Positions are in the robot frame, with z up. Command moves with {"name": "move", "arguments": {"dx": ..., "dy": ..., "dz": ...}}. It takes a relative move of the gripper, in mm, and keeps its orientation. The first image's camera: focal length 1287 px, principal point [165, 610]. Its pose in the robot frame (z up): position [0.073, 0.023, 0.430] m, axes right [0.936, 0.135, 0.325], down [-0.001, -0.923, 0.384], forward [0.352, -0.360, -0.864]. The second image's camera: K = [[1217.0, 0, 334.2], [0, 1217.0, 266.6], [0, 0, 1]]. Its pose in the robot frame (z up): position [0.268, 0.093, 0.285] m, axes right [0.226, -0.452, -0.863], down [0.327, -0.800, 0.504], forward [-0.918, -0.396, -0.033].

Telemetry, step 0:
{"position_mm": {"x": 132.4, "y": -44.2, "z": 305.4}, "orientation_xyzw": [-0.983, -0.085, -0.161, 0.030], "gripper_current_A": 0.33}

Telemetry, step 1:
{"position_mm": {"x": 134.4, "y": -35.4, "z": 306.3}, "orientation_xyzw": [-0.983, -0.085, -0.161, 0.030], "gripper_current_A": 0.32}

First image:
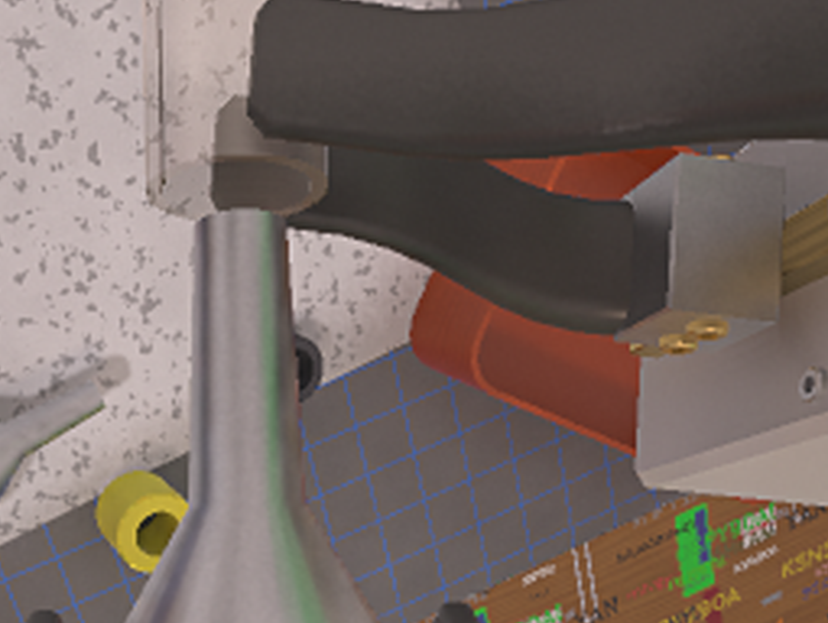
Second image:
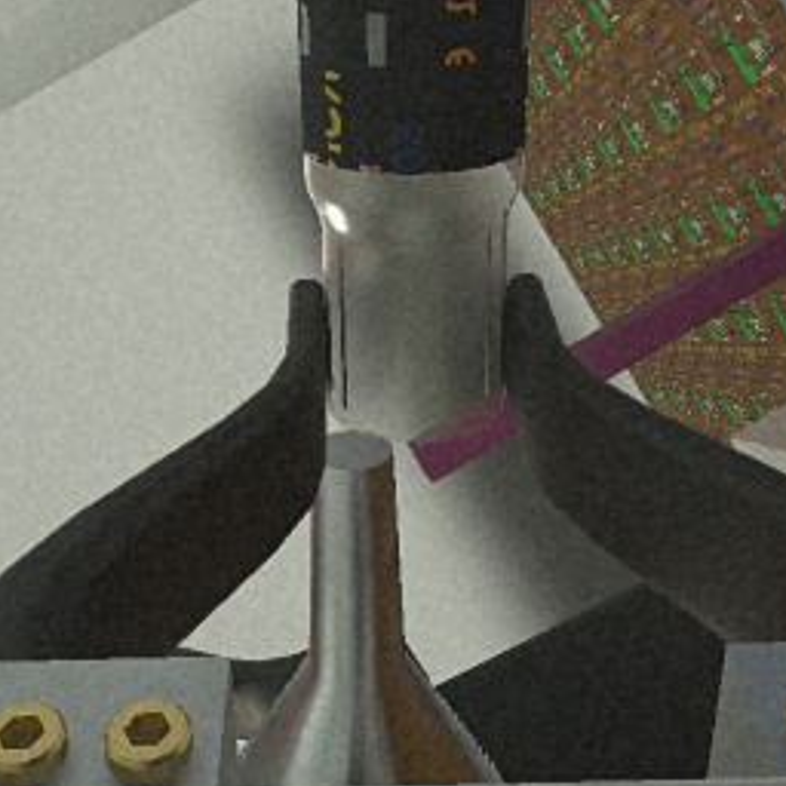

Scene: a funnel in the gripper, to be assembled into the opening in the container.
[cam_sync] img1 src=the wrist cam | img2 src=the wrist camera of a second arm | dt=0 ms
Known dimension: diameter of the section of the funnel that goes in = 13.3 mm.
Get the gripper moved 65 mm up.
{"name": "move", "arguments": {"dx": 0.0, "dy": 0.0, "dz": 65.0}}

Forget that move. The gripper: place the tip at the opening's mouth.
{"name": "move", "arguments": {"dx": 3.1, "dy": 3.3, "dz": -10.0}}
